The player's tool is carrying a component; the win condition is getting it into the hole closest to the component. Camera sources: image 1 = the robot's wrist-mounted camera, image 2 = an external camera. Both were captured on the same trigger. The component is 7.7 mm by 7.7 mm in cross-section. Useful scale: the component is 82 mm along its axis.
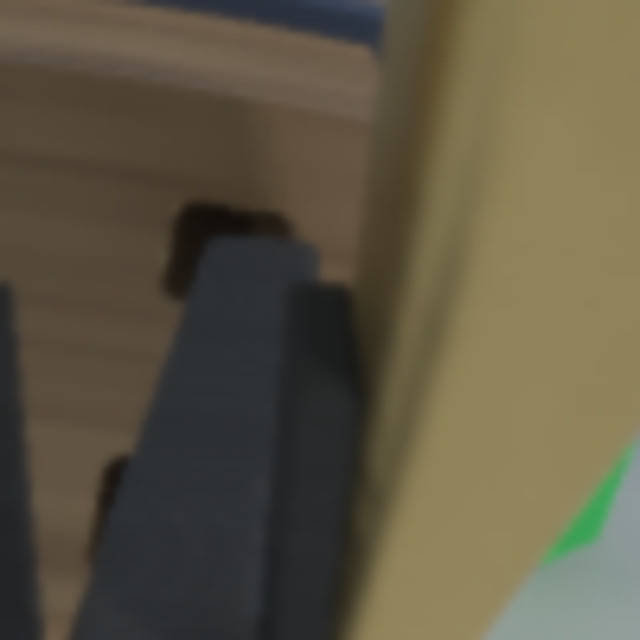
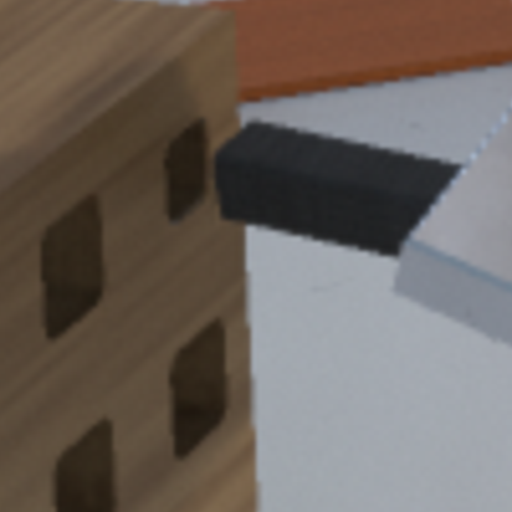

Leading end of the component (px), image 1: (261, 288)
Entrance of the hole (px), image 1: (226, 260)
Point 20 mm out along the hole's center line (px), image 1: (246, 371)
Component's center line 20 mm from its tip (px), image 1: (233, 398)
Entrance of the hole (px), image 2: (188, 171)
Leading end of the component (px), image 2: (239, 169)
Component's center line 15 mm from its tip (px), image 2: (365, 197)
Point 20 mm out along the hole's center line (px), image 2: (373, 196)
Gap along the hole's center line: 4.5 mm
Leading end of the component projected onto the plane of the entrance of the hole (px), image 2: (198, 164)
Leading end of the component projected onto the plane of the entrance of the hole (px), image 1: (256, 266)

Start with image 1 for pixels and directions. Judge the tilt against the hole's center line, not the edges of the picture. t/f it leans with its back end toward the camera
true

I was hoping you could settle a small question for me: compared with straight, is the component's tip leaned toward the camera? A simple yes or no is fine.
No

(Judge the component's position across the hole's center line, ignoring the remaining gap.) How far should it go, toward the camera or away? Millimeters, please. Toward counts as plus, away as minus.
+0.9 mm

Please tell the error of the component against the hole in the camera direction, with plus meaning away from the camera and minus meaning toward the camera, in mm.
+0.9 mm

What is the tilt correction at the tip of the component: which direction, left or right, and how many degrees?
Left, 9°

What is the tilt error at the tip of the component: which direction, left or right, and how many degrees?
Right, 9°

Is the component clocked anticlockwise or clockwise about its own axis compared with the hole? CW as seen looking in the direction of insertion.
Anticlockwise

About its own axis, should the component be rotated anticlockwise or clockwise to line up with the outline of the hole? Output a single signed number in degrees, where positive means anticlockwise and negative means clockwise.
-11

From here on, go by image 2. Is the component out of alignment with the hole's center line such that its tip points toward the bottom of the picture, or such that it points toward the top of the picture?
Up

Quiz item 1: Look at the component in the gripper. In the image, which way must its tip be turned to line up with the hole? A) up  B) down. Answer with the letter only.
B
